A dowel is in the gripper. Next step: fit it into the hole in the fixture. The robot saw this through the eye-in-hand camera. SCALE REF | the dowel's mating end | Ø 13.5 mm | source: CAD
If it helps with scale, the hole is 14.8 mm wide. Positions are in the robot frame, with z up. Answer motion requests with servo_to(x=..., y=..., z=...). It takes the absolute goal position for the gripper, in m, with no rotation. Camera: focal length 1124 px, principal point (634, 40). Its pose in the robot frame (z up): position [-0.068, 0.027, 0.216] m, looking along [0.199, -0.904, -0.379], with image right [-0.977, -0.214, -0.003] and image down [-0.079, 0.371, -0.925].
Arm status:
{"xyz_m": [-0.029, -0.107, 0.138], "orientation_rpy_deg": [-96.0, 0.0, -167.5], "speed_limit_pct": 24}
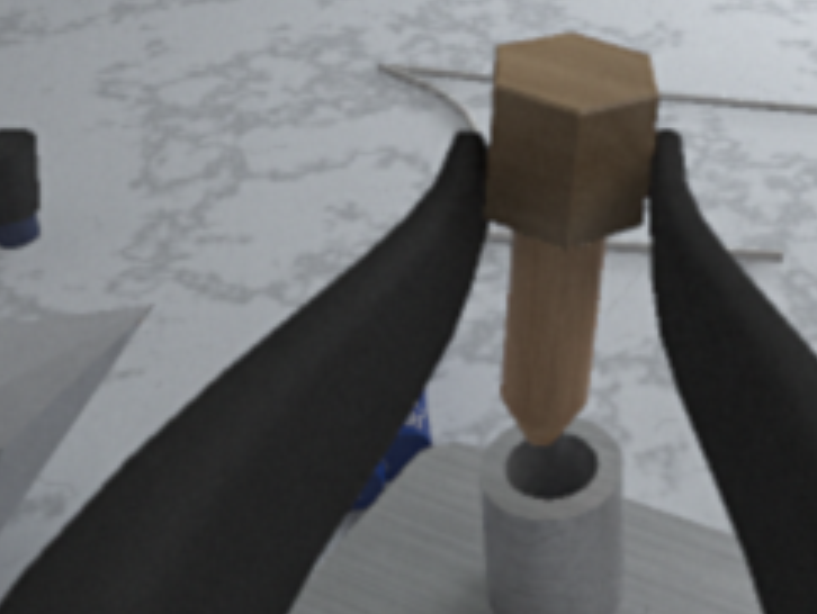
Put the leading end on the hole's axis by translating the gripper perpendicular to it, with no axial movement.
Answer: servo_to(x=-0.031, y=-0.107, z=0.138)
